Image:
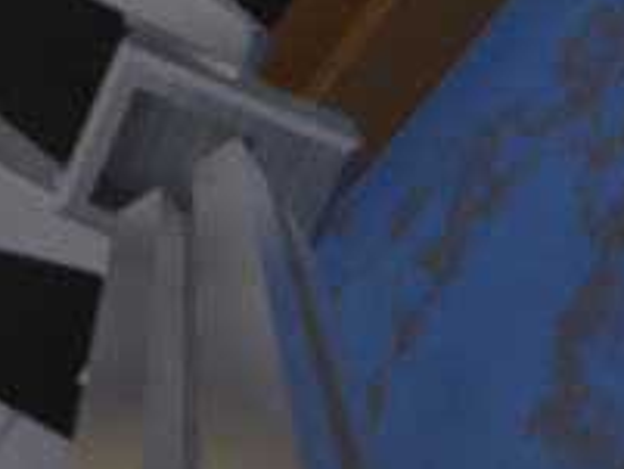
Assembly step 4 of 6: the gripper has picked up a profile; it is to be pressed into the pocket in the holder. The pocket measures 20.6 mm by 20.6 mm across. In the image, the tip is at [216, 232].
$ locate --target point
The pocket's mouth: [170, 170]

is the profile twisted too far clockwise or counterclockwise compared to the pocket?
clockwise

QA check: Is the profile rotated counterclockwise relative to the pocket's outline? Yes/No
No

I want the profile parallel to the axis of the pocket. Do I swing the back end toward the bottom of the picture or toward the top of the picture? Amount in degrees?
1.2 degrees up

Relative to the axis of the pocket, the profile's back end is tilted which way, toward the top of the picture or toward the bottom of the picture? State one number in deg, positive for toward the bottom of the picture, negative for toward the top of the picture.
1.2

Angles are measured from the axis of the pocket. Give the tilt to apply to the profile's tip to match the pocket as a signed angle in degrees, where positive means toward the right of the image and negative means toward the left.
+2.6°

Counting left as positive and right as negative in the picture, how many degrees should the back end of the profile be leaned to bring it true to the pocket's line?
2.6°

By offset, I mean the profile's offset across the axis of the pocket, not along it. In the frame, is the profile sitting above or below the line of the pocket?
Below

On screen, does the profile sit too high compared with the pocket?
No

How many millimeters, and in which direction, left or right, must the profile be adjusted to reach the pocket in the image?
8 mm, left

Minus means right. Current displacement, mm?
-8 mm

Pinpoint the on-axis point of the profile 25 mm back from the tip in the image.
[220, 285]

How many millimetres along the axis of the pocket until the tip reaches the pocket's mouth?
Hard to tell when looking along the axis: probably 20 to 42 mm. A side view would help.

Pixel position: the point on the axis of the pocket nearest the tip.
[160, 206]

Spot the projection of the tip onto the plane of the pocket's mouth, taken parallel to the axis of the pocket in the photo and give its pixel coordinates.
[220, 193]

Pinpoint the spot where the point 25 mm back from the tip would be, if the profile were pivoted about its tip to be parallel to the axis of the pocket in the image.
[211, 281]
